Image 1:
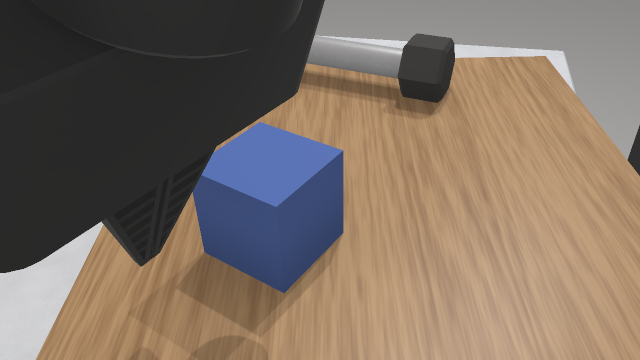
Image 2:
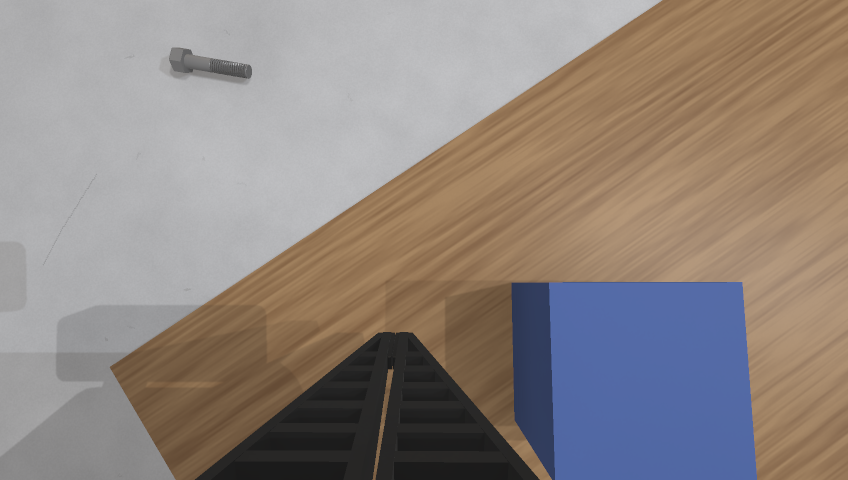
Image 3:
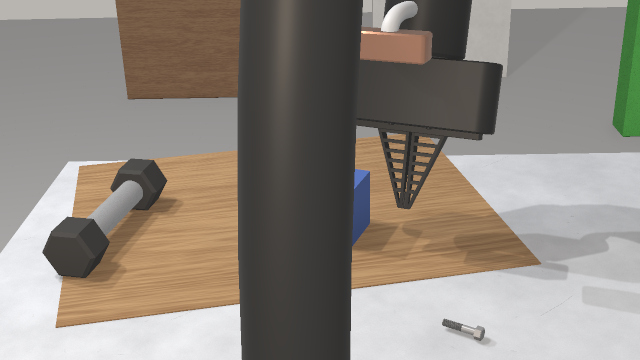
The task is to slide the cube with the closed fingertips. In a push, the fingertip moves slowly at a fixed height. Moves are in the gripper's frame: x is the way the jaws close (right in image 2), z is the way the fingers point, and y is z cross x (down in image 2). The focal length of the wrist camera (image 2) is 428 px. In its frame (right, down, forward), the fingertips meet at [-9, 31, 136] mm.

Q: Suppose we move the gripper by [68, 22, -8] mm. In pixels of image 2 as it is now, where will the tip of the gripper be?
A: [613, 415]

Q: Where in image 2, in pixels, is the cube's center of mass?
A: [609, 362]

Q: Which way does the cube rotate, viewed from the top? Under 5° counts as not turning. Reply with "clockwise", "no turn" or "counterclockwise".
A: counterclockwise

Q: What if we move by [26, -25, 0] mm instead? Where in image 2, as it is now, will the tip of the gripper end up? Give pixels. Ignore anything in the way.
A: [480, 262]

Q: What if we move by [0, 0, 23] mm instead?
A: [400, 308]

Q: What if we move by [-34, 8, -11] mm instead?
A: [278, 378]

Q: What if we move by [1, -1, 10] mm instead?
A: [401, 320]
